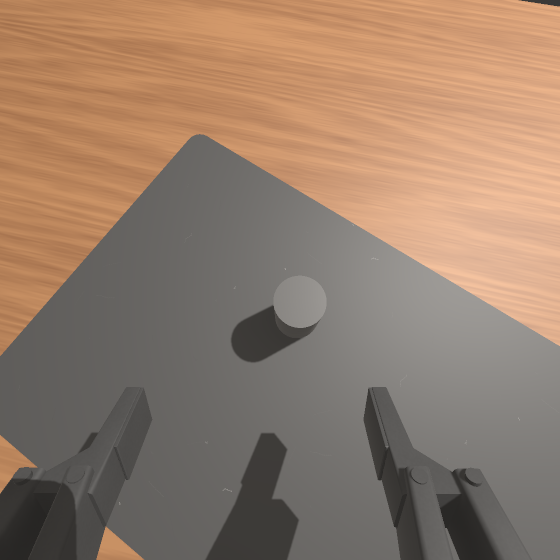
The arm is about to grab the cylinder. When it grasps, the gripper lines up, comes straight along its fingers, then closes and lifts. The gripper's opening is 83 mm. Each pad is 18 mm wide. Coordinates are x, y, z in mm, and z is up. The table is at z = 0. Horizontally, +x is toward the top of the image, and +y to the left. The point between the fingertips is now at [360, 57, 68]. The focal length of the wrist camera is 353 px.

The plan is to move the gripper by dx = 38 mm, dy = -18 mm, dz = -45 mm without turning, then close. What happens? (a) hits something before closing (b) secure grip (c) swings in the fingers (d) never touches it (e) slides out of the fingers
b

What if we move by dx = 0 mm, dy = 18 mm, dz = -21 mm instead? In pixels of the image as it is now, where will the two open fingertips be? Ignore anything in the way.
[123, 400] and [312, 400]

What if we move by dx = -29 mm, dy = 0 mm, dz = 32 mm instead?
[94, 524] and [399, 525]
